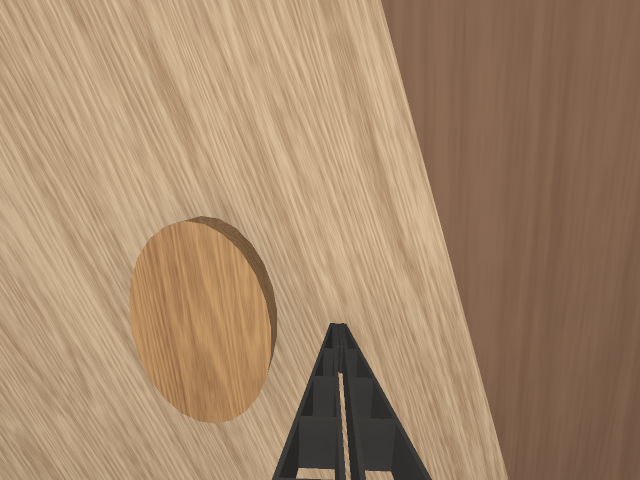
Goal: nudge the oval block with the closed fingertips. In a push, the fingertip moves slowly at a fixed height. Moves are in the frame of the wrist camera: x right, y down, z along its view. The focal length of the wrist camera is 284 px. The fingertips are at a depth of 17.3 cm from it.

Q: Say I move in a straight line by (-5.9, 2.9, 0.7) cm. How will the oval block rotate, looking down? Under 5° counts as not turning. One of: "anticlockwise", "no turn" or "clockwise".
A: clockwise

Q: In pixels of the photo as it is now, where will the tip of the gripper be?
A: (244, 376)

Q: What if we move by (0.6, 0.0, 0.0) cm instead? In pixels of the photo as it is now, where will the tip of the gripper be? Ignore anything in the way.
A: (347, 335)
